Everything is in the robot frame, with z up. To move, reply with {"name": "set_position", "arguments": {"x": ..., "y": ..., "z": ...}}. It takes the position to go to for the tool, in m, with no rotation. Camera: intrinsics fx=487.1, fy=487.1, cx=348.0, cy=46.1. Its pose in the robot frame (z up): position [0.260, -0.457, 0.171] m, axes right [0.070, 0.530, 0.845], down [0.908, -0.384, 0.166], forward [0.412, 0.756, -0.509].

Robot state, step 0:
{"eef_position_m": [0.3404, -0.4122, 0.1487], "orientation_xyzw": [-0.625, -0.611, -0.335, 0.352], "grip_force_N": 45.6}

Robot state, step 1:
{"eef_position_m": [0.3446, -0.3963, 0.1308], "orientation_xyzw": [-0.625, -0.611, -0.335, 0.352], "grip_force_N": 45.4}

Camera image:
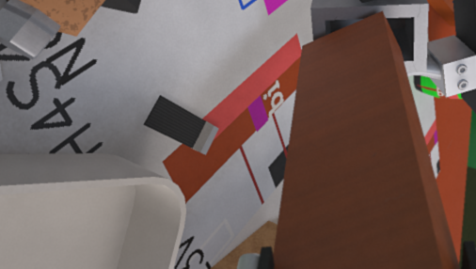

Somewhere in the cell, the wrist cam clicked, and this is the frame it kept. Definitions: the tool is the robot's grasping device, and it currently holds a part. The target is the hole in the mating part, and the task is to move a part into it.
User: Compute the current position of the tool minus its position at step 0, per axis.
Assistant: [0.0042, 0.0159, -0.0179]

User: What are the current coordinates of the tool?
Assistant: [0.3446, -0.3963, 0.1308]

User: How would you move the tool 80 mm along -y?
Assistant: {"name": "set_position", "arguments": {"x": 0.3446, "y": -0.4763, "z": 0.1308}}
